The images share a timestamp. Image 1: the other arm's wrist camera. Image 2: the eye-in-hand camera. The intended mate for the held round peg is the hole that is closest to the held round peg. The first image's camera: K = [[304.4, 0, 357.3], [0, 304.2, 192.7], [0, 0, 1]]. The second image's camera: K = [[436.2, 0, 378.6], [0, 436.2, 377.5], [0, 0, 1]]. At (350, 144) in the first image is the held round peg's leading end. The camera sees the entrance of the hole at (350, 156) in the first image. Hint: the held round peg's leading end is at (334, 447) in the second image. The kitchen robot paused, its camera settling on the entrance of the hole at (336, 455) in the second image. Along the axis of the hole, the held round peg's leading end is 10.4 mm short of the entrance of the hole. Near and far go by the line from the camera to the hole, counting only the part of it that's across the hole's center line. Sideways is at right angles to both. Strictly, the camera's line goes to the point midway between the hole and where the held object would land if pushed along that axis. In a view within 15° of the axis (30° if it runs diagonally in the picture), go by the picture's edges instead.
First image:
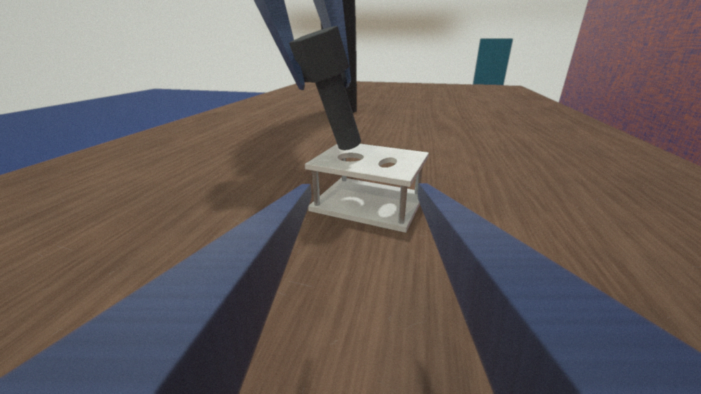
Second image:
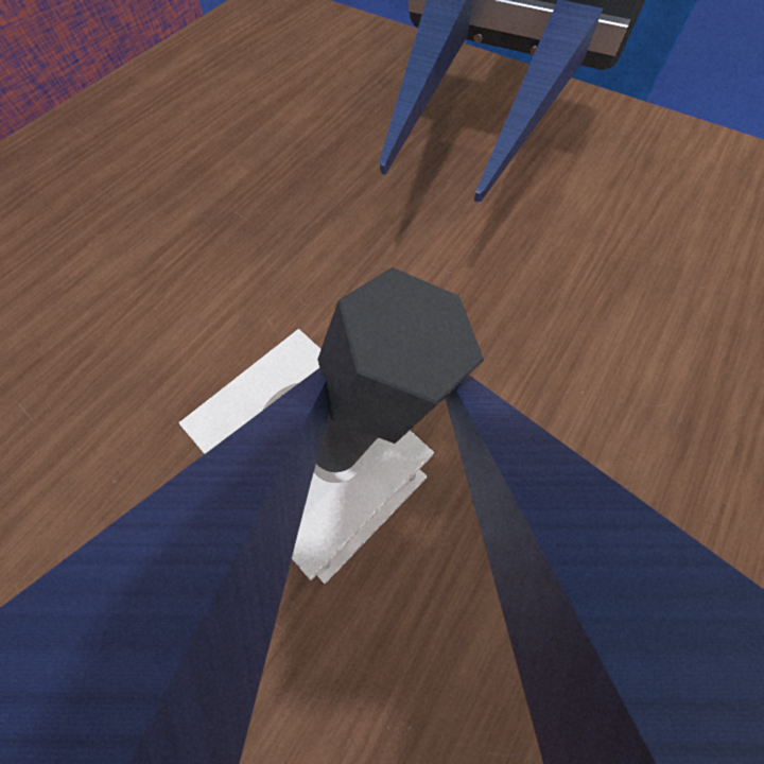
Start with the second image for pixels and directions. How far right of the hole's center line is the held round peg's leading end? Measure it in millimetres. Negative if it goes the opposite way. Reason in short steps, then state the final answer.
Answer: Tip at (334, 447), hole at (336, 455)
Gap along the axis ≈ 10.4 mm
Pushed straight in, it lands at (337, 455)
Its miss has a component of 0.8 px right
Scale that way ≈ 2.53 px/mm
Offset = 0.8 / 2.53 = 0.3 mm
Final answer: 0.3
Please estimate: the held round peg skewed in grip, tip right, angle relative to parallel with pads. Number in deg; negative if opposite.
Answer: -18
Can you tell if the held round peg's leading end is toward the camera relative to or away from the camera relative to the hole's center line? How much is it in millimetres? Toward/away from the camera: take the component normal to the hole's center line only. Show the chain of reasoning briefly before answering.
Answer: The second image: tip at (334, 447), hole at (336, 455)
The first image: tip at (350, 144), hole at (350, 156)
Let g be the gap along the axis, d the offset away from the second image's camera, and s the offset to the right in the second image
s ≈ 0.3 mm
In the second image it looks 3.0 mm out along the axis: 0.31 g + 0.95 d = 3.0
In the first image it looks 9.8 mm out along the axis: 0.94 g - 0.24 d - 0.23 s = 9.8
Solving: g = 10.4 mm, d = -0.2 mm
Final answer: Toward, 0.2 mm
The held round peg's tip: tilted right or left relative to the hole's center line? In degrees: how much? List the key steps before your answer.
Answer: Tip at (334, 447)
50 mm back along its center line: (370, 393)
If it were straight, that would be at (314, 391)
The difference has a component of 52.2 px right
At about 3.59 px/mm, that's 52.2 / 3.59 = 14.5 mm
Its tail end leans asin(14.5 / 50) = 17° that way, so its tip points left
Final answer: Left, 17°
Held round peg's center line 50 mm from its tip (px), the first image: (329, 84)
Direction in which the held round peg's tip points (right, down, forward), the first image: [0.28, 0.80, 0.53]
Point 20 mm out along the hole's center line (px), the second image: (330, 439)
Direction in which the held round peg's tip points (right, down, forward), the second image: [-0.29, 0.44, 0.85]
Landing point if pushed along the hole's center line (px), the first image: (350, 156)
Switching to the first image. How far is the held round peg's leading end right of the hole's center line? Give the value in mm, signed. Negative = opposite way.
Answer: -0.4
